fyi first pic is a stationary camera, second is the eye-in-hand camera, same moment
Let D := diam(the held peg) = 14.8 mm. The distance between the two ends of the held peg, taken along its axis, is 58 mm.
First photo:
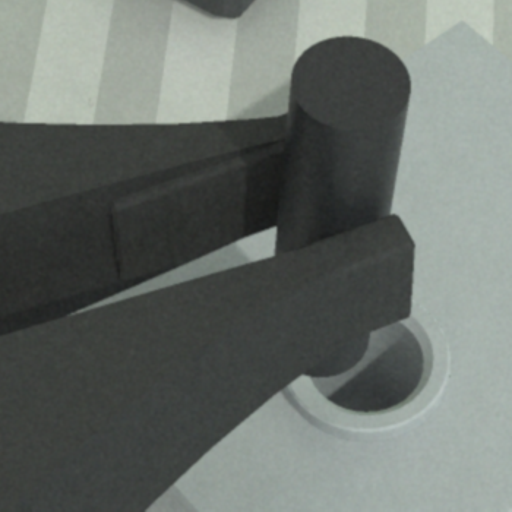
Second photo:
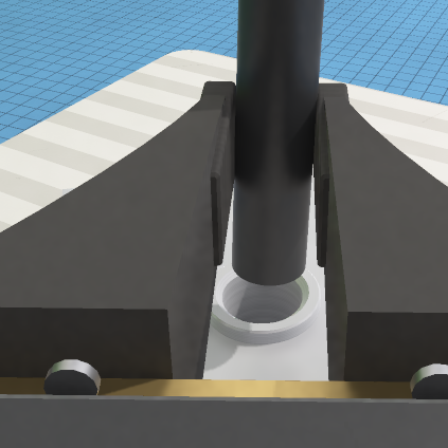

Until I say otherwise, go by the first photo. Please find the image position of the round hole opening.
(365, 356)
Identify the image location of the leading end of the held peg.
(318, 333)
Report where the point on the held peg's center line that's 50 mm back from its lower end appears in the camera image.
(346, 120)
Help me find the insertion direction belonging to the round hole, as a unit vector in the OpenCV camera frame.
[0.02, 0.64, 0.77]
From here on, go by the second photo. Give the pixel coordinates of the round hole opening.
(262, 290)
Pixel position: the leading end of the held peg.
(268, 263)
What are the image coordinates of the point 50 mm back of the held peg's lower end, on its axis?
(280, 22)
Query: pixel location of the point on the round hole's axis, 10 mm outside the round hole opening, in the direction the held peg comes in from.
(262, 253)
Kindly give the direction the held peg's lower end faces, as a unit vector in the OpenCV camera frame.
[-0.06, 0.92, 0.39]
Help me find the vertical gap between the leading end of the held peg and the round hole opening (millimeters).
14.2 mm
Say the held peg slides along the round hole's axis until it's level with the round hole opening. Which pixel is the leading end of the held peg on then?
(268, 318)
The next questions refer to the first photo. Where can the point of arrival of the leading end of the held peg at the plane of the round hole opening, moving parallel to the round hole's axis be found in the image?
(318, 384)
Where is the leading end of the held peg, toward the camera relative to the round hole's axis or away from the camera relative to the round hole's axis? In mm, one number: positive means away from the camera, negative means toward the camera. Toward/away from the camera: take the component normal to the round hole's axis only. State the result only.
-5.2
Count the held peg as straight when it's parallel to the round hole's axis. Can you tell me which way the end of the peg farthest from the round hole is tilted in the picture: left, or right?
Right
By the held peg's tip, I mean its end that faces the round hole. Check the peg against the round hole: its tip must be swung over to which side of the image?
Right
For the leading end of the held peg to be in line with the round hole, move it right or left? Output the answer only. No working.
right
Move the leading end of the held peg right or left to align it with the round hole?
right
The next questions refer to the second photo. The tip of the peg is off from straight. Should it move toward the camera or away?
away
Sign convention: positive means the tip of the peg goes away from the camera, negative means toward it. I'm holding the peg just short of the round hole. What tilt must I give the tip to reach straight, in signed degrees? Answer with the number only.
3
